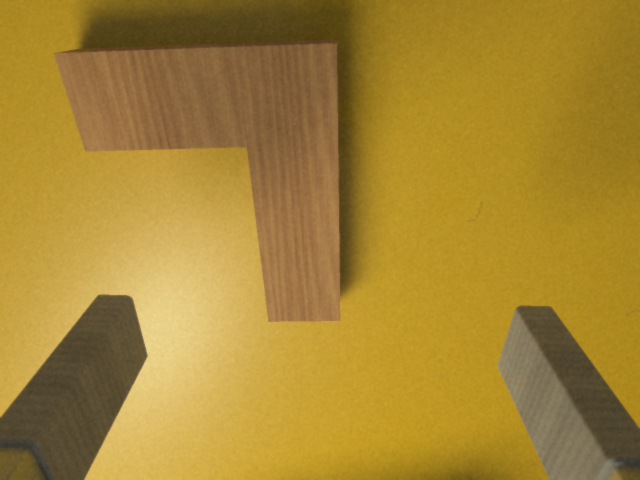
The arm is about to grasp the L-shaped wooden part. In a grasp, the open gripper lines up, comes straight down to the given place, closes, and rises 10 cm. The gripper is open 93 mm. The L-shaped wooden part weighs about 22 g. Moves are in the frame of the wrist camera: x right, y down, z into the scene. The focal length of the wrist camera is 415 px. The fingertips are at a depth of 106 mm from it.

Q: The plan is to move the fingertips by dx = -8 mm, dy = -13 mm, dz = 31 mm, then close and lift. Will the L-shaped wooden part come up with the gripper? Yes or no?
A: Yes
